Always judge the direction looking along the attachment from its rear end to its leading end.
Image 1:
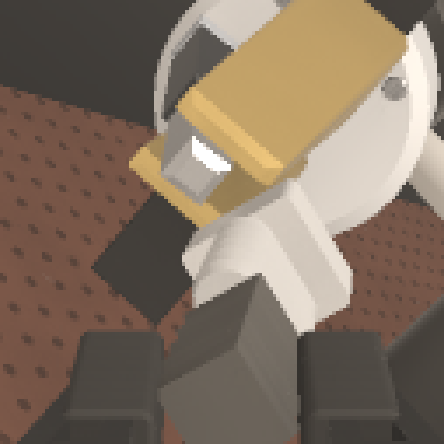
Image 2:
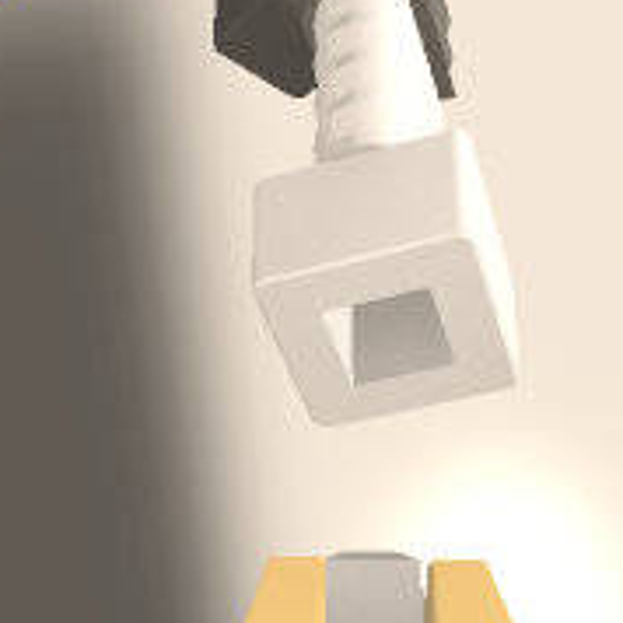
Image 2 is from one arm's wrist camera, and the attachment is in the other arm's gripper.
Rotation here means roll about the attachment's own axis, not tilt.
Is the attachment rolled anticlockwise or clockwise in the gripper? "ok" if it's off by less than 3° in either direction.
Anticlockwise

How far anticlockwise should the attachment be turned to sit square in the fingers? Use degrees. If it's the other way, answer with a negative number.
-32

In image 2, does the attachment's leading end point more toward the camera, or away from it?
Toward
